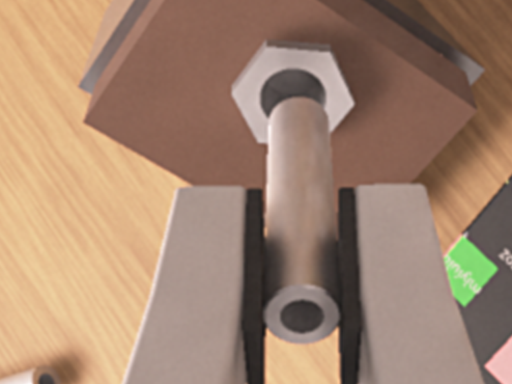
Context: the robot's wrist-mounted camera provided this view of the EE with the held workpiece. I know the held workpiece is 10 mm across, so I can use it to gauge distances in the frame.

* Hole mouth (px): [293, 98]
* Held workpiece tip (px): [299, 124]
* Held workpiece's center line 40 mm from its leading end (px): [301, 269]
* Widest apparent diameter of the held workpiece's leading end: 60 px
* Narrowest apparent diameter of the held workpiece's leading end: 53 px
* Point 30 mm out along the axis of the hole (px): [293, 190]
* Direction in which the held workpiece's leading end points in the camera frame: [-0.01, -0.61, 0.80]
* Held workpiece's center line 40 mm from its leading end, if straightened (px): [300, 269]
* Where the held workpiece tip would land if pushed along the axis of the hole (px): [298, 86]
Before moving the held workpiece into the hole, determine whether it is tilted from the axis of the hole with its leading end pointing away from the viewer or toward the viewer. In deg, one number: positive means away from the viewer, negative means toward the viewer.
0
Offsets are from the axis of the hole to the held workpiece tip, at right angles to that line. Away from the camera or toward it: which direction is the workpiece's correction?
Away from the camera.
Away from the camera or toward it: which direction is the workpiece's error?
Toward the camera.
